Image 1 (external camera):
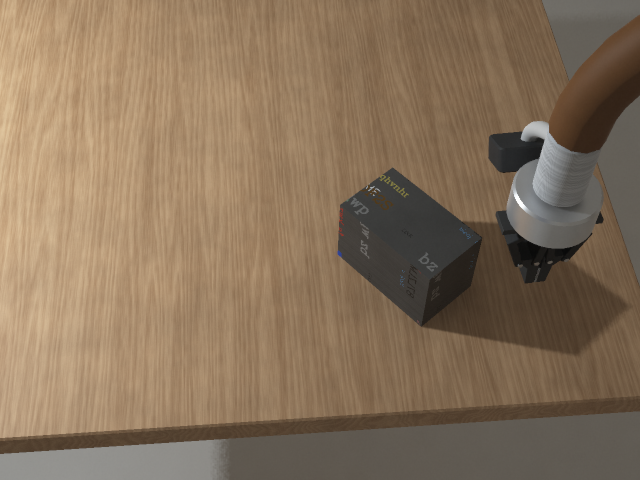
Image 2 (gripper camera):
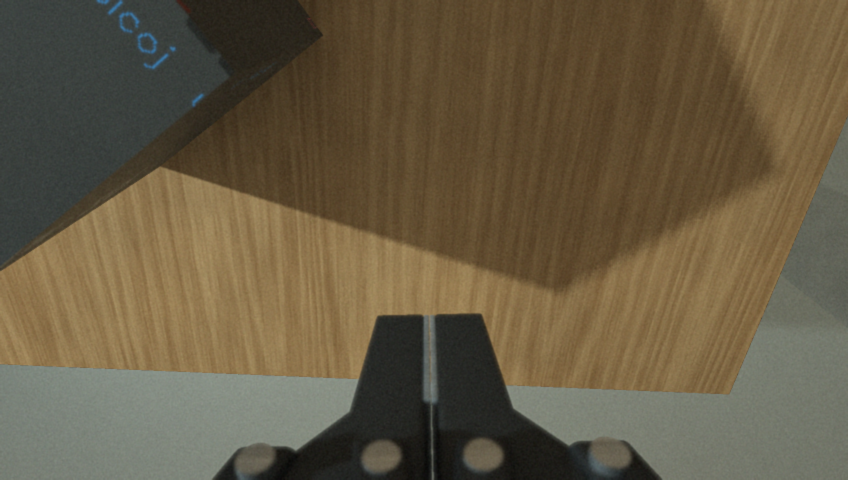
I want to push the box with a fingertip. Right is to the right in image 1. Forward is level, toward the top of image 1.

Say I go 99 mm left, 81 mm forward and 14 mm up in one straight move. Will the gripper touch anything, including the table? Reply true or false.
false
